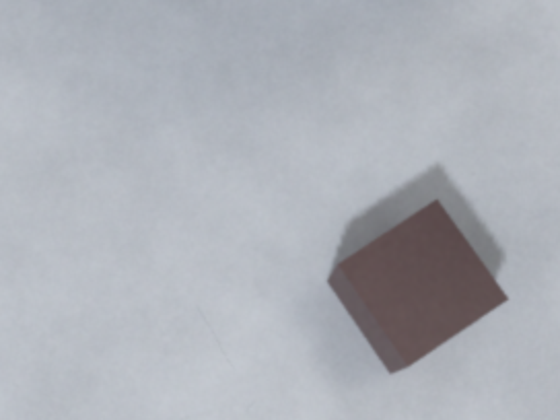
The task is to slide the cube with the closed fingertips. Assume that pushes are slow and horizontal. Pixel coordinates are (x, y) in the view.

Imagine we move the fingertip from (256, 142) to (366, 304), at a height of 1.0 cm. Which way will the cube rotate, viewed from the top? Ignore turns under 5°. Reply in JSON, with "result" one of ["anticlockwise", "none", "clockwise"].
{"result": "anticlockwise"}
